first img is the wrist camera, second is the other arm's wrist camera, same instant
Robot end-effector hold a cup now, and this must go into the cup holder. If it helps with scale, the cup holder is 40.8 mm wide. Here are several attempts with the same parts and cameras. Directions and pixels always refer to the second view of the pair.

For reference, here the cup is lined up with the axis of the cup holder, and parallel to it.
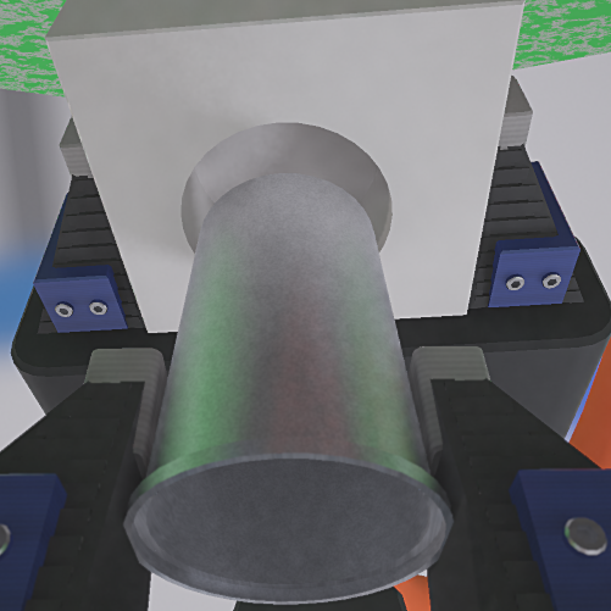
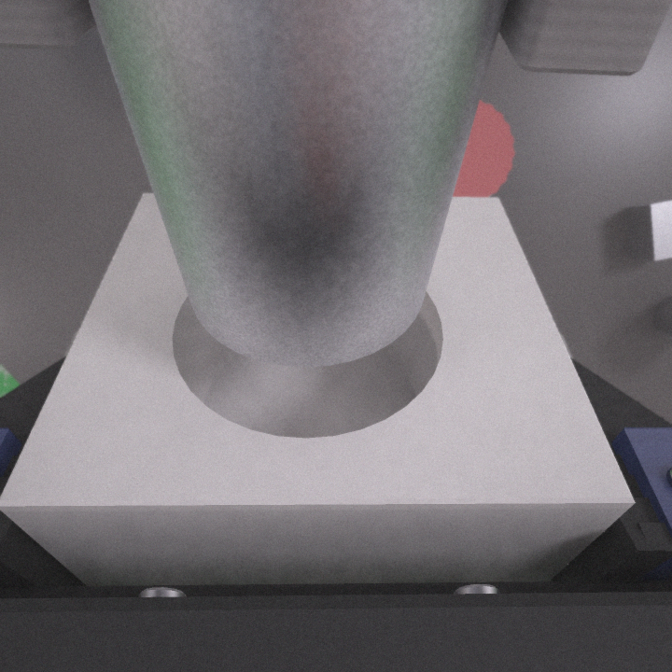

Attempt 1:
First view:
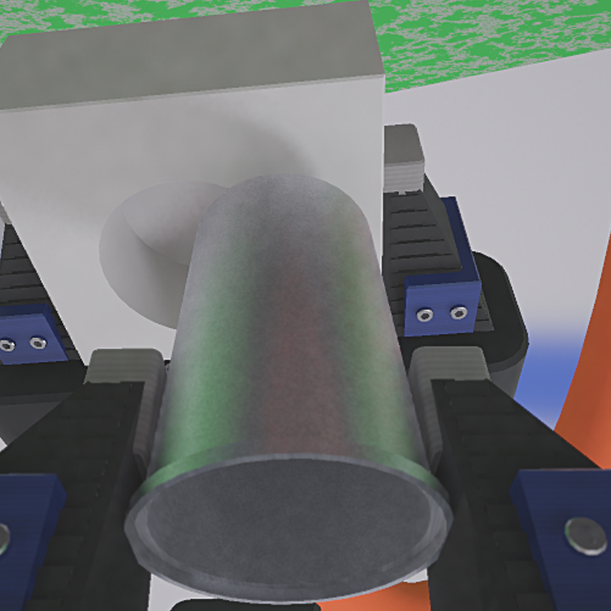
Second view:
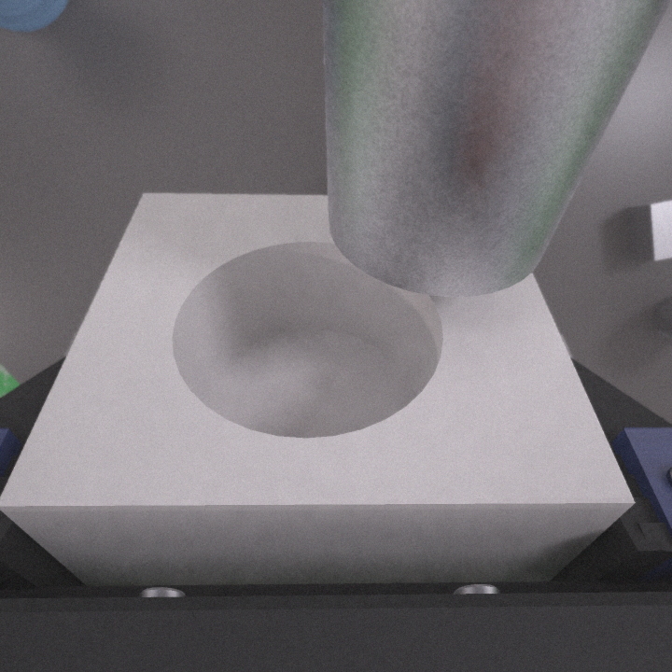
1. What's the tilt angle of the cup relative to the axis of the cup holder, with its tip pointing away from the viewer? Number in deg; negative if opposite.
0
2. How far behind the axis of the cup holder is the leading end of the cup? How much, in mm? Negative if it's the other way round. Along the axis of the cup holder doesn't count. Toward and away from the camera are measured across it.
13.0

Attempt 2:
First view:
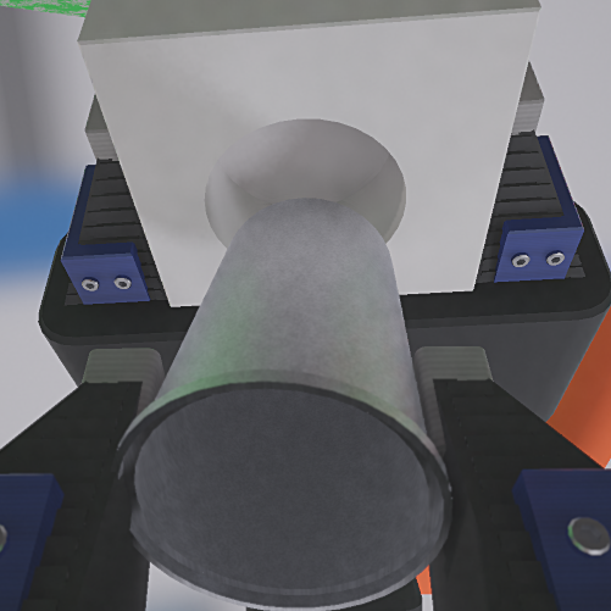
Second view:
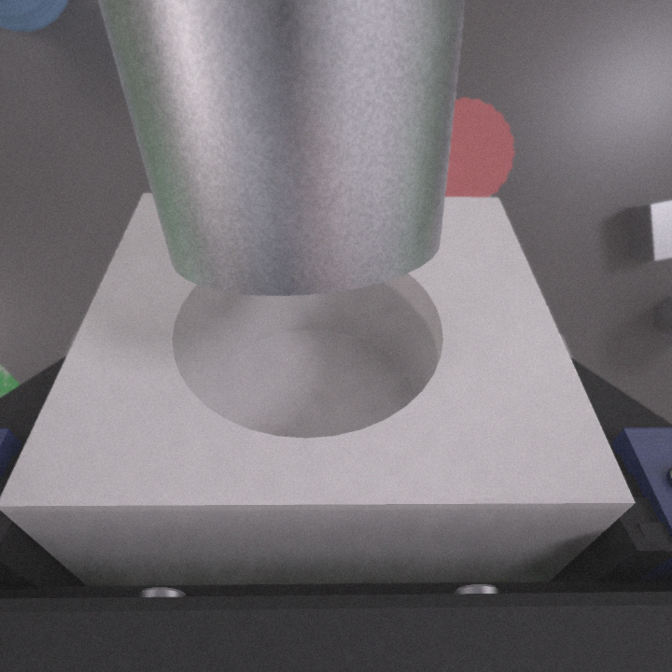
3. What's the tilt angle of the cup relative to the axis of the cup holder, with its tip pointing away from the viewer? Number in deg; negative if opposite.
-19
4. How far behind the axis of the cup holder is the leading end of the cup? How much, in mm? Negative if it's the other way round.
-2.8

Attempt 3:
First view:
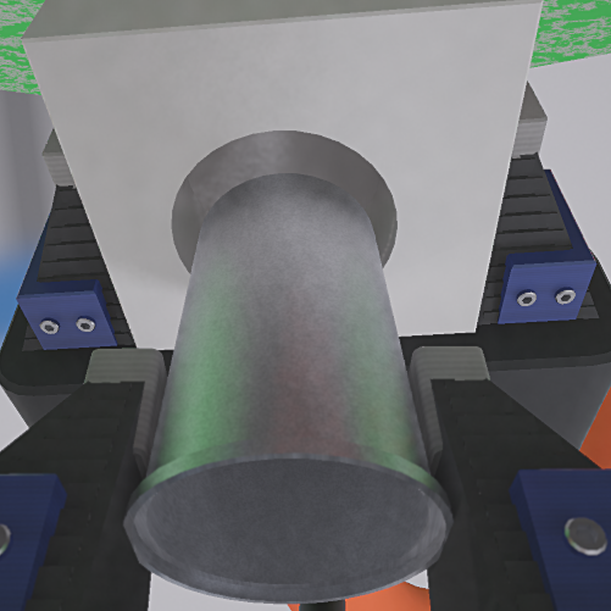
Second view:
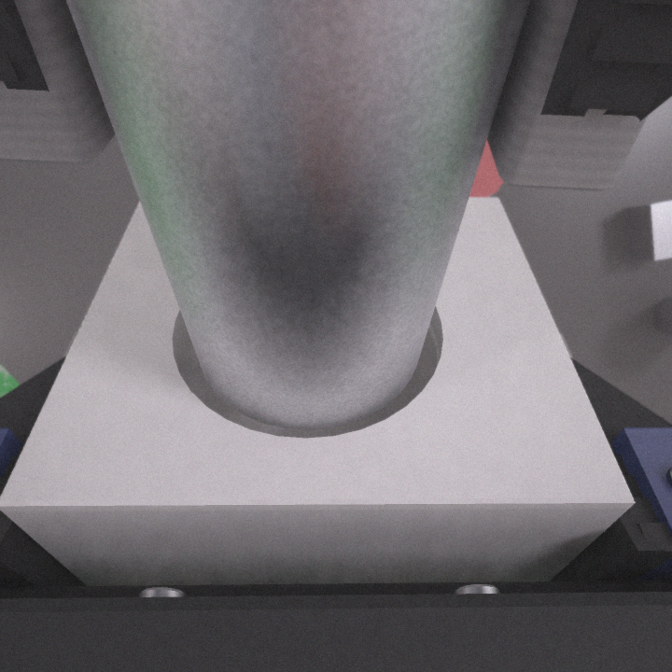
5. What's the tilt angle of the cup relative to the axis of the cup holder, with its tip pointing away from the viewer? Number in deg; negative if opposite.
0
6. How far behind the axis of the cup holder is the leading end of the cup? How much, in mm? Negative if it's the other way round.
-3.2

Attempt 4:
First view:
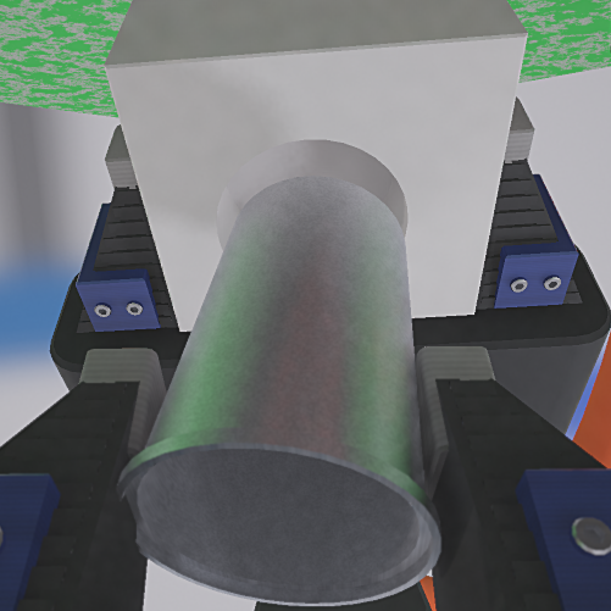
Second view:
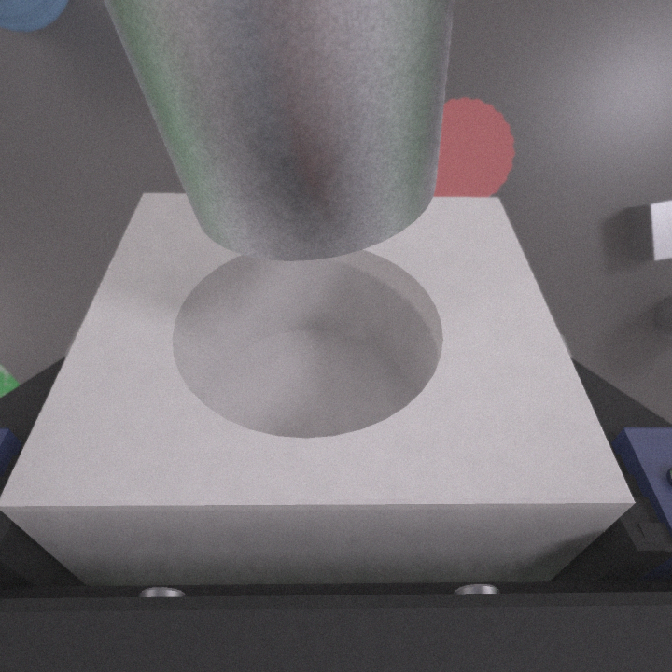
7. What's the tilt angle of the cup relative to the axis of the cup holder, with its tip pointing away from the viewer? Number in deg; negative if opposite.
-1
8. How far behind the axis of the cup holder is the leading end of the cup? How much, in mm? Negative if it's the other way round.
7.5
